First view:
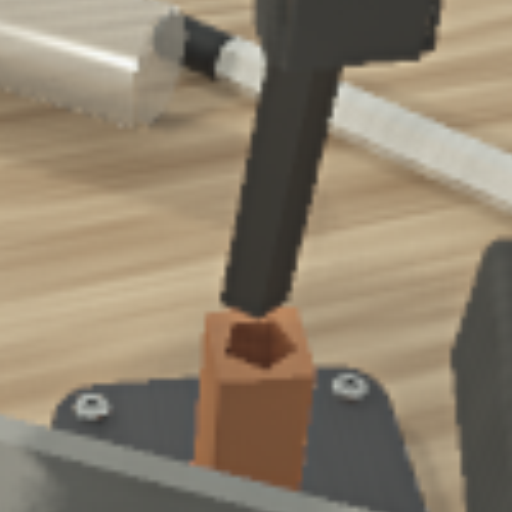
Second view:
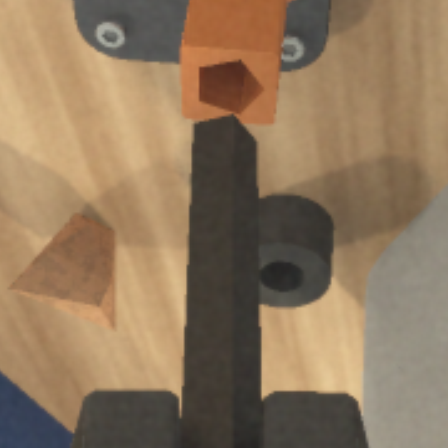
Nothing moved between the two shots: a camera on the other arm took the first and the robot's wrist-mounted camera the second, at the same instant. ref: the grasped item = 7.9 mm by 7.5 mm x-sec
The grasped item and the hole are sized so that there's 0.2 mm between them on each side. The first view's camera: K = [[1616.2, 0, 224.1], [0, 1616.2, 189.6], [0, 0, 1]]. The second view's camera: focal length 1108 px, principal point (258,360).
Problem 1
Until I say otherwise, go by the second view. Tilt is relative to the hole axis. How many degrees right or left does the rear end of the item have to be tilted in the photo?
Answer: 5° left.

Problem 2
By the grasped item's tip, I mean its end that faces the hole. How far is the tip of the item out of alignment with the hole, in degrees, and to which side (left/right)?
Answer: 5 degrees, left

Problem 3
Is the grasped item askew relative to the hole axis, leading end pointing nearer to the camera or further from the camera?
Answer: Further

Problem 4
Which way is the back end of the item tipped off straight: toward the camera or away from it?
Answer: The back end is tipped toward the camera.

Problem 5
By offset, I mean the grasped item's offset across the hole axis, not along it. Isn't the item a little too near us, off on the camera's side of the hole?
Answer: No

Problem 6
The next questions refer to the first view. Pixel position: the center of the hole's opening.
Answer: (259,343)

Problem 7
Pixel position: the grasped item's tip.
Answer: (252,293)

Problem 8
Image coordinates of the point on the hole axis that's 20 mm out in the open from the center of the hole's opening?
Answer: (273,208)

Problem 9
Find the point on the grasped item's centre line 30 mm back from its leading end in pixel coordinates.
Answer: (295,87)

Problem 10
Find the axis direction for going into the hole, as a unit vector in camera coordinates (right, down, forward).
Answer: [-0.06, 0.78, 0.63]

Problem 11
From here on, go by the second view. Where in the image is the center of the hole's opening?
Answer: (228,87)

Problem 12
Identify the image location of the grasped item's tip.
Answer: (222,140)

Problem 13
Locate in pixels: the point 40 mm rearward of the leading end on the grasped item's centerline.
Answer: (218,412)

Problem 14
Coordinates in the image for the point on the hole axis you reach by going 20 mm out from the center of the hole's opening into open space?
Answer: (211,205)

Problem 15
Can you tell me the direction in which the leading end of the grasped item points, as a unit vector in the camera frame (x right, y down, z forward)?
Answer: [-0.01, -0.77, 0.64]

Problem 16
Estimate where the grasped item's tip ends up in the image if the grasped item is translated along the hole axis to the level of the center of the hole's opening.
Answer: (228,96)

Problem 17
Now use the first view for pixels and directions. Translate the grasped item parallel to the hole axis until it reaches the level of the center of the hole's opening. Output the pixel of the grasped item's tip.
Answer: (247,344)
